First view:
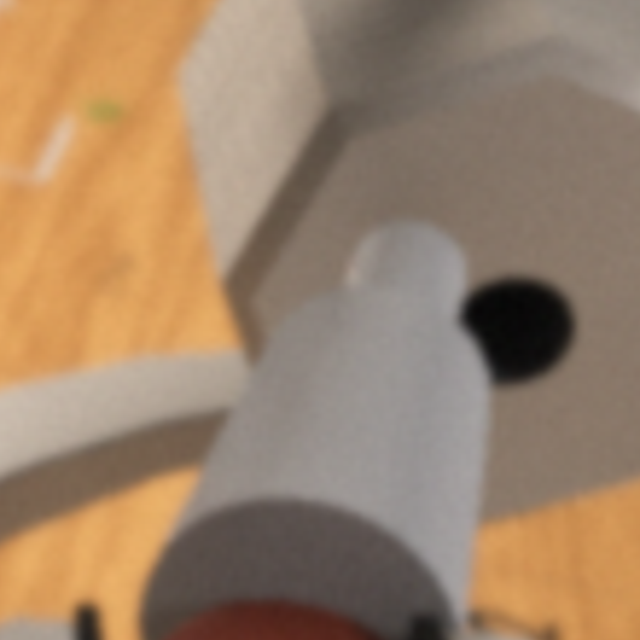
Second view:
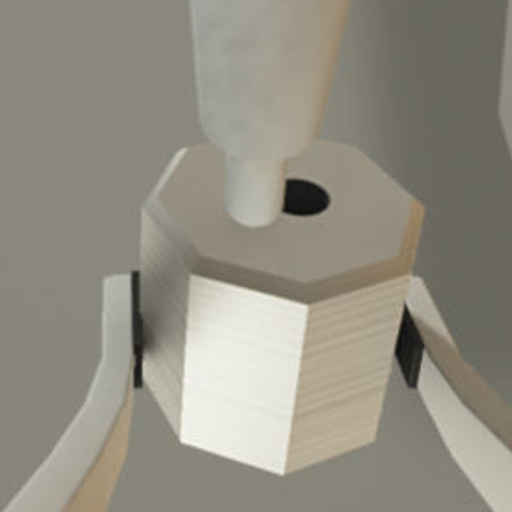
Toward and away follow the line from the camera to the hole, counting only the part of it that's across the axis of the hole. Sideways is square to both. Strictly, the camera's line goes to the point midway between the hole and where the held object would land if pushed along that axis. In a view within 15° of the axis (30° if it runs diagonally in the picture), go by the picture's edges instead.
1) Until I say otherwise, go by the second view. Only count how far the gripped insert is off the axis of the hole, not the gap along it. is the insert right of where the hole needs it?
no
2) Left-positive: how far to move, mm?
-4.9 mm
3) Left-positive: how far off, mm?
4.9 mm
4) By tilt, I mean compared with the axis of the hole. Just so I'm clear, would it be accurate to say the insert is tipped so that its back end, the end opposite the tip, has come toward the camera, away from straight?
Yes
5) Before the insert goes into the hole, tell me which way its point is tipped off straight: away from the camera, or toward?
Away
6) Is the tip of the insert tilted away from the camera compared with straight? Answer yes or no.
yes
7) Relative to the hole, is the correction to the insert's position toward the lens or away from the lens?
Away from the lens
